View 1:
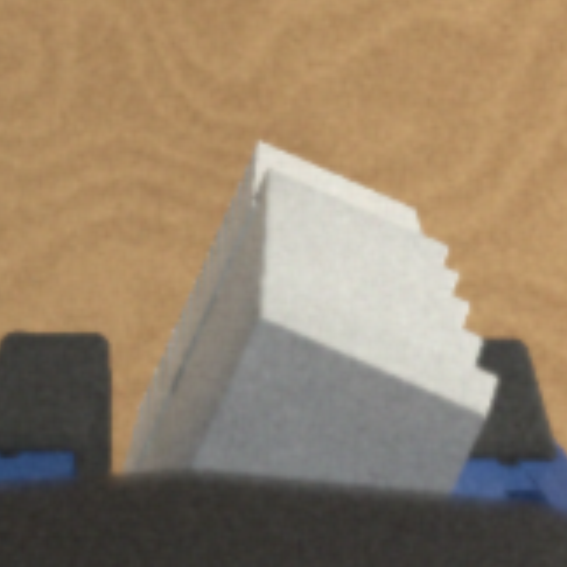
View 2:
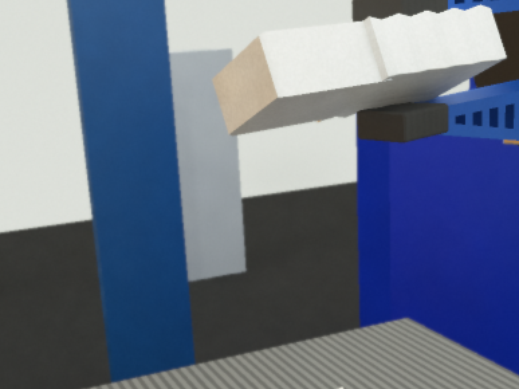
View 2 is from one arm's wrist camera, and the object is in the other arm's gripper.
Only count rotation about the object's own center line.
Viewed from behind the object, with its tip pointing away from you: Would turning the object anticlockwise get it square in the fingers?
yes
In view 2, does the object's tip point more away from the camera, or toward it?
toward
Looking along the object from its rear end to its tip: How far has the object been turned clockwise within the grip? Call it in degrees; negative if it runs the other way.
+23
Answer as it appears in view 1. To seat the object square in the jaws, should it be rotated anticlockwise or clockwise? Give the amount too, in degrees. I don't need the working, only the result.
23 degrees anticlockwise
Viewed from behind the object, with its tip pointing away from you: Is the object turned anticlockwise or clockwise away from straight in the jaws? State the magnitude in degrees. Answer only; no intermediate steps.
23 degrees clockwise
